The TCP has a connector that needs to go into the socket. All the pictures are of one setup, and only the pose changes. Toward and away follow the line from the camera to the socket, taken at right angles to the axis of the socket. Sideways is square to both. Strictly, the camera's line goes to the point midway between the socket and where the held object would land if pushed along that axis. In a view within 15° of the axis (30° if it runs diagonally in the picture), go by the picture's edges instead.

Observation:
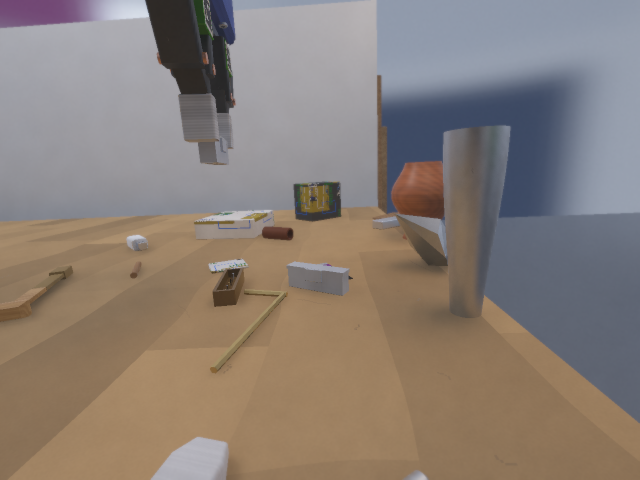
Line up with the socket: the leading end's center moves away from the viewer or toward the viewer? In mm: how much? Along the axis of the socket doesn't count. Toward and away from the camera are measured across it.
0.0 mm
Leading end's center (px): (216,164)
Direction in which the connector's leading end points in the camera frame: [0.05, 0.98, 0.21]

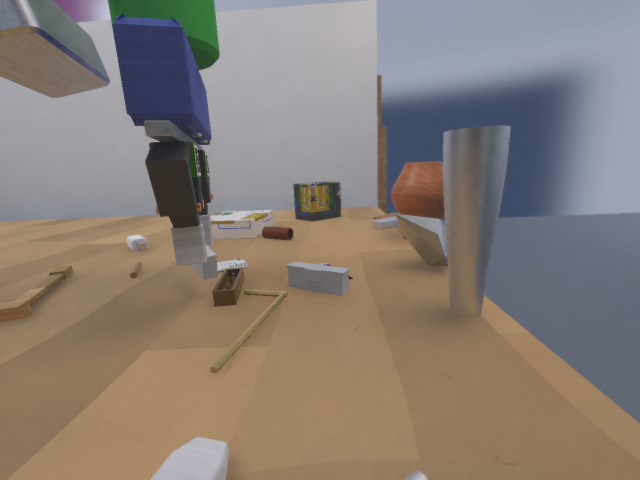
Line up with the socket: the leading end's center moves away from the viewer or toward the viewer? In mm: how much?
Toward, 11.2 mm
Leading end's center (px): (200,267)
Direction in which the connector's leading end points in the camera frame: [-0.03, 0.95, 0.32]

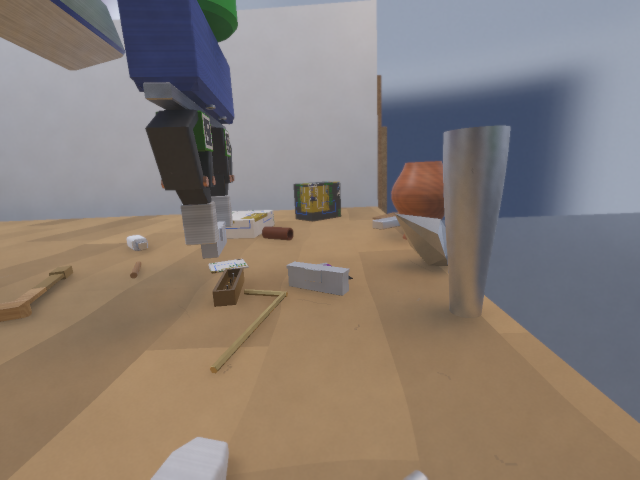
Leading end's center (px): (216,249)
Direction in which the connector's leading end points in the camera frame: [0.04, 0.97, 0.22]

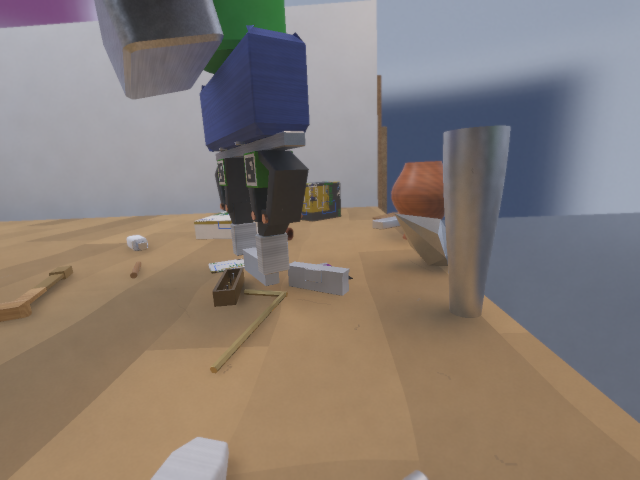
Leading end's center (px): (260,276)
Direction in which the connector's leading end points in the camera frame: [0.05, 0.98, 0.21]

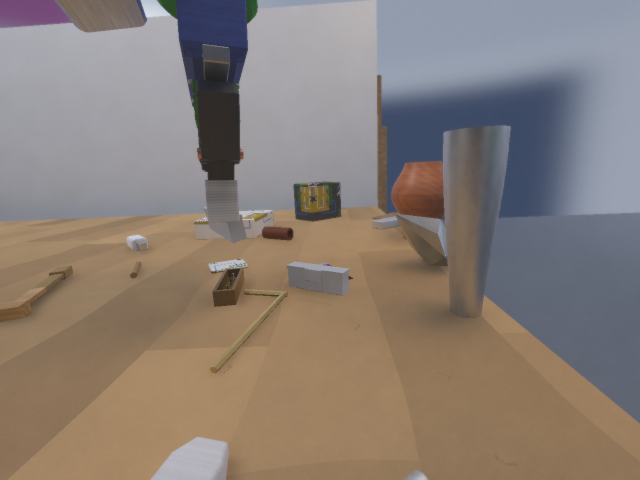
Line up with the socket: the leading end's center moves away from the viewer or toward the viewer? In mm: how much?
Away, 2.5 mm
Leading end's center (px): (227,233)
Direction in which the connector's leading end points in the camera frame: [0.14, 0.91, 0.38]

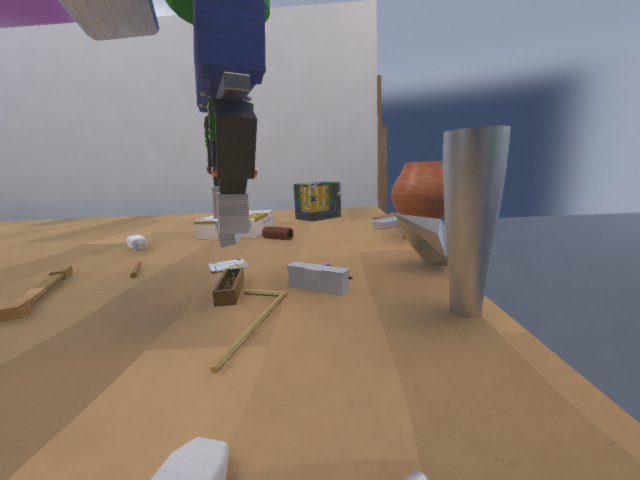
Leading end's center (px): (233,240)
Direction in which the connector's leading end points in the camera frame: [0.16, 0.97, 0.18]

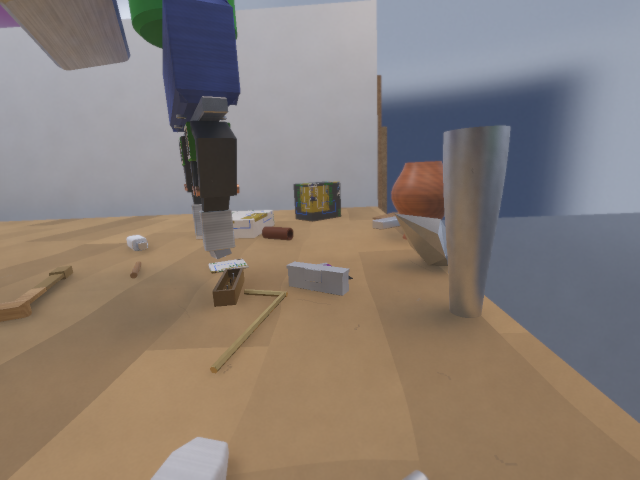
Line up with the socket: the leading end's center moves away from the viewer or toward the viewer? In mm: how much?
Toward, 1.5 mm
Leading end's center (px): (220,255)
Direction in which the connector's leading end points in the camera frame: [0.35, 0.93, 0.15]

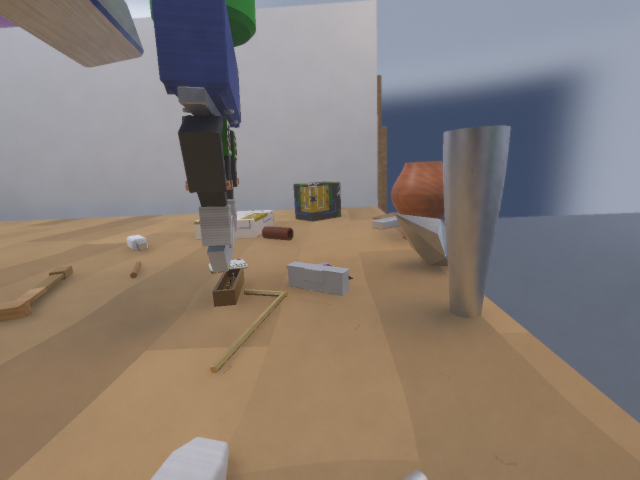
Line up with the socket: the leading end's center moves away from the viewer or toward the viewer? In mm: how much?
Away, 2.2 mm
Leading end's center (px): (225,252)
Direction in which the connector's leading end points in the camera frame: [0.03, 0.84, 0.54]
